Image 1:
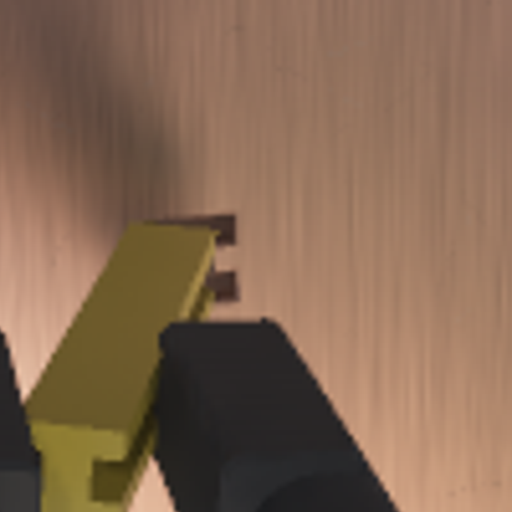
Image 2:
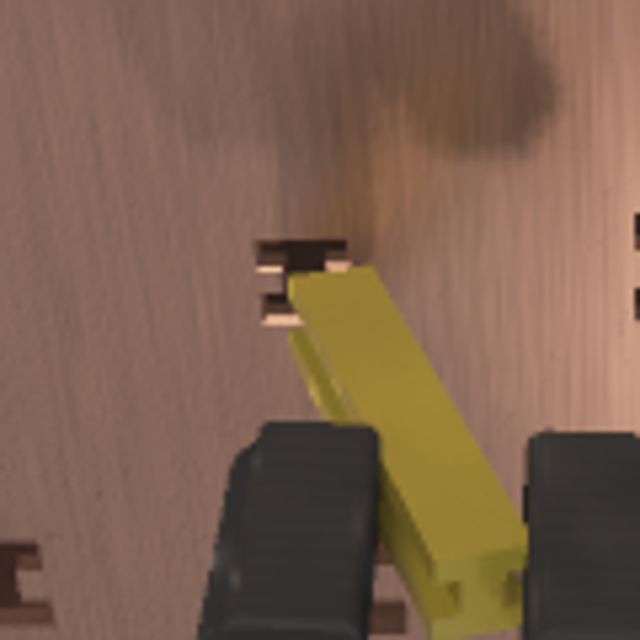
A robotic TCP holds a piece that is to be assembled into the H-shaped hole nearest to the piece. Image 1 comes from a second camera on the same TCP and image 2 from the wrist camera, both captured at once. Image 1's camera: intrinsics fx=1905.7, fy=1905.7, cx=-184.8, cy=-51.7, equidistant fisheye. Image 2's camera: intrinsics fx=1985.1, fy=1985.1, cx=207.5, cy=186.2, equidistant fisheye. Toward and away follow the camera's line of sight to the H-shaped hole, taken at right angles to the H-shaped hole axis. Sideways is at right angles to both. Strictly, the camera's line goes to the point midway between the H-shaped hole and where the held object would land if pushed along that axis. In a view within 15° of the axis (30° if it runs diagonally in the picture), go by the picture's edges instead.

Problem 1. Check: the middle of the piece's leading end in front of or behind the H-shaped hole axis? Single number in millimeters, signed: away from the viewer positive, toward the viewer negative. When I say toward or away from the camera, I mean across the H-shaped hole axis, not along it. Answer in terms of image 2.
0.5
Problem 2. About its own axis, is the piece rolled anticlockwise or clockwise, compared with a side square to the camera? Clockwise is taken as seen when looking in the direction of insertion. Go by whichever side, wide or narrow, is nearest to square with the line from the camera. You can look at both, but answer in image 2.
clockwise
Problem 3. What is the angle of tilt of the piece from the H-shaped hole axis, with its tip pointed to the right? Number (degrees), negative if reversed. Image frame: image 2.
-19
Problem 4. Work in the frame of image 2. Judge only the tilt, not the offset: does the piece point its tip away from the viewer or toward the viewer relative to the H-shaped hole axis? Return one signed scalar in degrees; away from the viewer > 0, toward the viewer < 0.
4
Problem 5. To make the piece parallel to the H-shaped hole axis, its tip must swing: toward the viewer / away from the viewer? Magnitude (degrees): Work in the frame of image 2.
4 degrees toward
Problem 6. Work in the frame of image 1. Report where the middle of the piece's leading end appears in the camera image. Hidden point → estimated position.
(171, 266)
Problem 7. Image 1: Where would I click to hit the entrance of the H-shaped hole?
(191, 262)
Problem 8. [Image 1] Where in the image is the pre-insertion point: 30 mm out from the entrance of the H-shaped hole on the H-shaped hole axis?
(257, 378)
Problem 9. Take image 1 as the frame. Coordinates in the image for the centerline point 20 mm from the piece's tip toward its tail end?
(133, 343)
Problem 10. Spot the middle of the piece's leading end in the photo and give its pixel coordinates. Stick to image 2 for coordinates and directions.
(330, 307)
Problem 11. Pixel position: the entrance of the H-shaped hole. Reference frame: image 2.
(305, 280)
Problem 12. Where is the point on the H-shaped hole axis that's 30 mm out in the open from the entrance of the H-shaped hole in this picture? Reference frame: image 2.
(276, 456)
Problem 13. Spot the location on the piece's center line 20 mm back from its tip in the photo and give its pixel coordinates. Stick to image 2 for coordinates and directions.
(387, 415)
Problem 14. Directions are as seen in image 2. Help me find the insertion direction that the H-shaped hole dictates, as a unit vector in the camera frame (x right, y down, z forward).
[0.13, -0.48, 0.87]
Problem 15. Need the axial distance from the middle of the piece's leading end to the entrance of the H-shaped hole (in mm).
3.6
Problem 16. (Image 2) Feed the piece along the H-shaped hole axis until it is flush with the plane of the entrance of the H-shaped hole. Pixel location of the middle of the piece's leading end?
(332, 288)
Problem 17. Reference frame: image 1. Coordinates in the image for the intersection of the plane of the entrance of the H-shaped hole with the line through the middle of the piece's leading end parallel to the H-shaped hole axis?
(164, 254)
